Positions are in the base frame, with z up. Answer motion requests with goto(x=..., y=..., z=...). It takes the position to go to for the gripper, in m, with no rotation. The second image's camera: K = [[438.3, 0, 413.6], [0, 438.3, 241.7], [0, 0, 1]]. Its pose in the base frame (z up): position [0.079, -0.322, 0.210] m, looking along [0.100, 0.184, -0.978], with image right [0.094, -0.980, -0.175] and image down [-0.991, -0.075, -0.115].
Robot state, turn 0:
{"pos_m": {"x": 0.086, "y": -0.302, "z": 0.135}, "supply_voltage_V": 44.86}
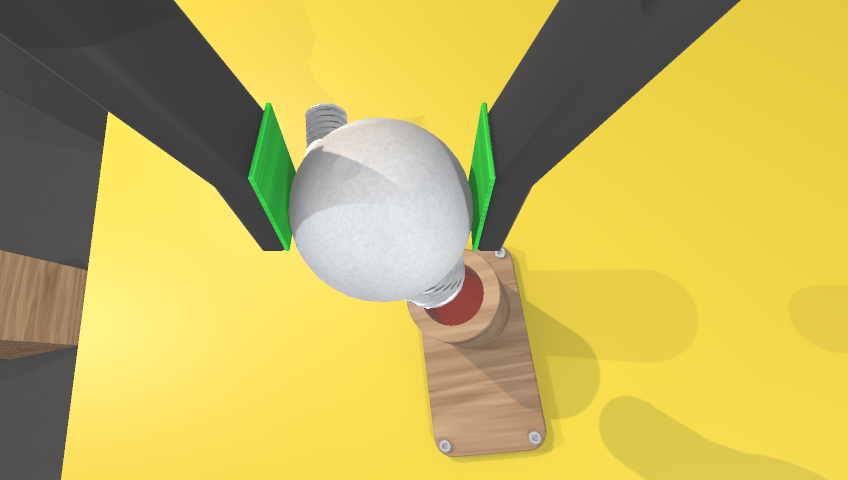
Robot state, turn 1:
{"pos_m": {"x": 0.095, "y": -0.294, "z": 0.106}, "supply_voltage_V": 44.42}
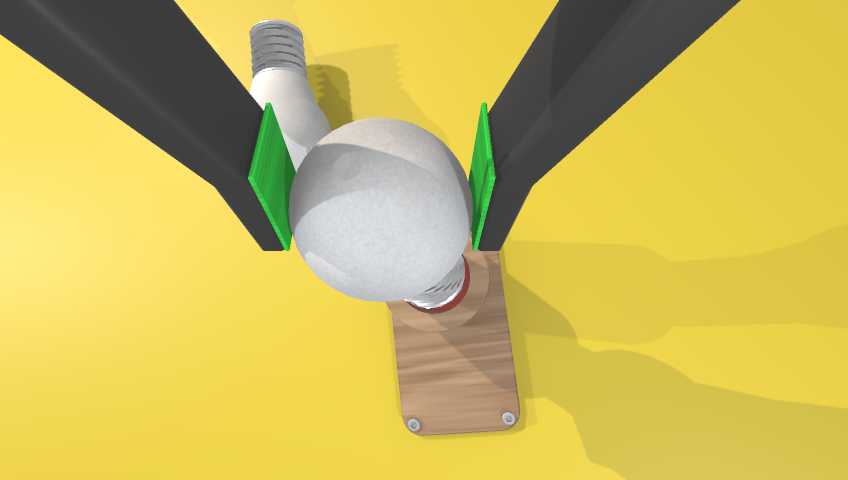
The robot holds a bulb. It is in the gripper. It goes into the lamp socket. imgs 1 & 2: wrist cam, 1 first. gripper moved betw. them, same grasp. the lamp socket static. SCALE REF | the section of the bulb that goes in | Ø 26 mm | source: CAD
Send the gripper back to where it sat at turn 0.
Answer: goto(x=0.086, y=-0.302, z=0.135)
